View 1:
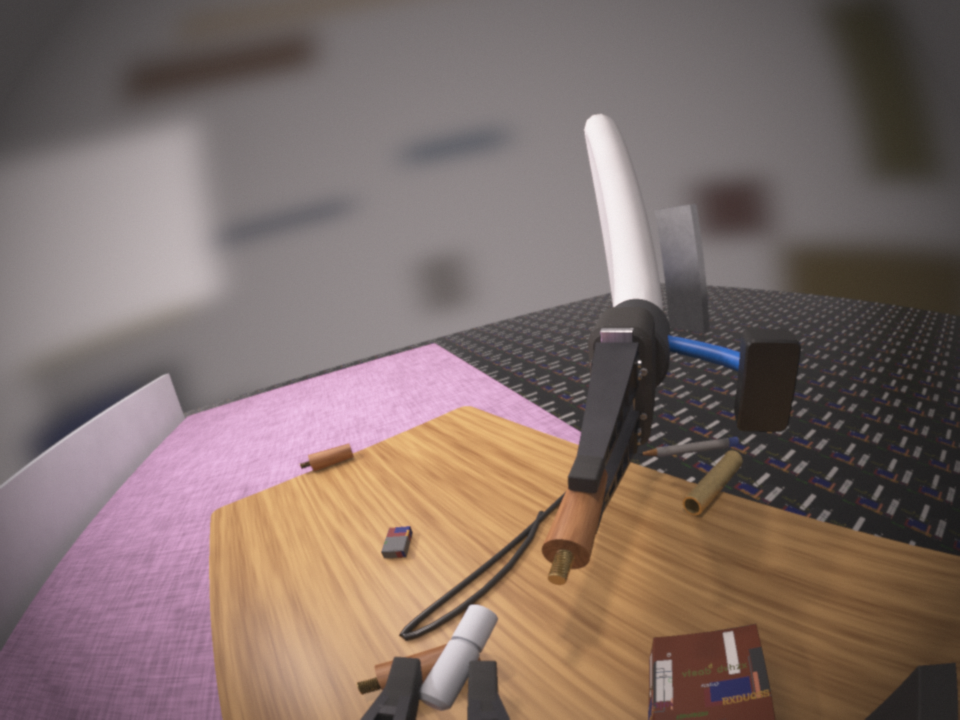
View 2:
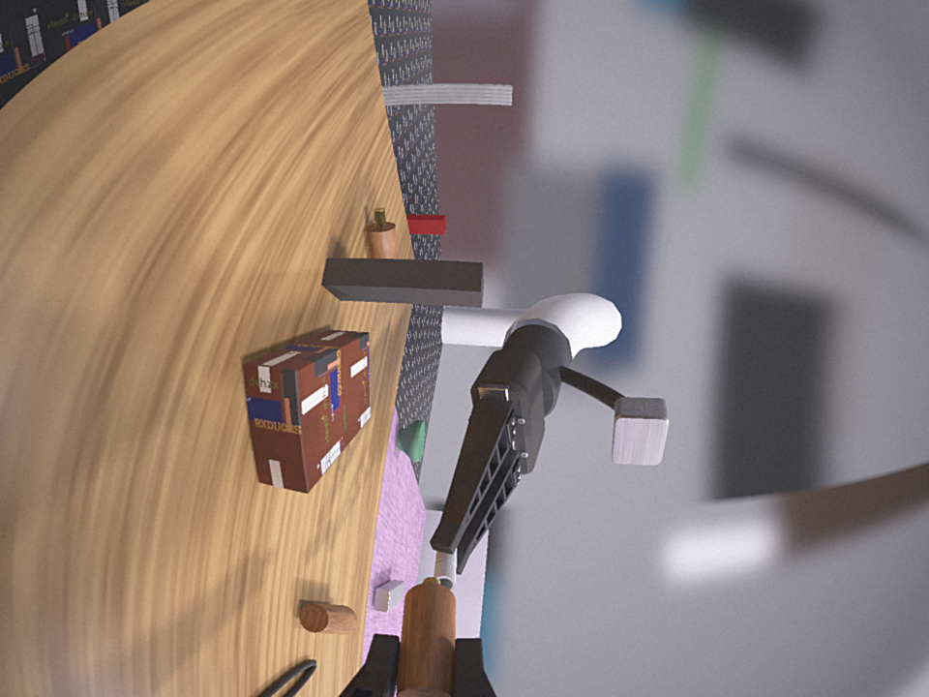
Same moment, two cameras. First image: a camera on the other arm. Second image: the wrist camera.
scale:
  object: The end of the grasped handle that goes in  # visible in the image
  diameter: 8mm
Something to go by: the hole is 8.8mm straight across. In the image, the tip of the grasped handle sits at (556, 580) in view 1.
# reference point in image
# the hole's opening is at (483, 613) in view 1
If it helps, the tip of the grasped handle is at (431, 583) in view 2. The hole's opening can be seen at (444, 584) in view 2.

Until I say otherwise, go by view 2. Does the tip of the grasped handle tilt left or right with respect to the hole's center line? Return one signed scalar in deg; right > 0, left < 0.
-2.0

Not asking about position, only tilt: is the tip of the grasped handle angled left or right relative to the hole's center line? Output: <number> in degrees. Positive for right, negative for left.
-2.0

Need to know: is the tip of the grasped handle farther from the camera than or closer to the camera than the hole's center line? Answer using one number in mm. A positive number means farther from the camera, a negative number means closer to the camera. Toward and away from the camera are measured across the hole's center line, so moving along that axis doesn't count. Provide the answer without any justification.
-19.2
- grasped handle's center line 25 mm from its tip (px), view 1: (572, 533)
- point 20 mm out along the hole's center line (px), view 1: (504, 573)
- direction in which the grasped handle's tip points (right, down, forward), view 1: [-0.40, 0.42, -0.81]
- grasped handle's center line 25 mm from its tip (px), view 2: (429, 620)
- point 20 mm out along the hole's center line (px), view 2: (442, 609)
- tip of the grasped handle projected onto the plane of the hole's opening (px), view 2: (434, 553)
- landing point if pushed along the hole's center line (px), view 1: (536, 631)

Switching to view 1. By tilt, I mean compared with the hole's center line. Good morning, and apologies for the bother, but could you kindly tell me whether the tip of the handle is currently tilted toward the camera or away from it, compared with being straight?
Away

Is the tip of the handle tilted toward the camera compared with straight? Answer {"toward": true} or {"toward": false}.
{"toward": false}
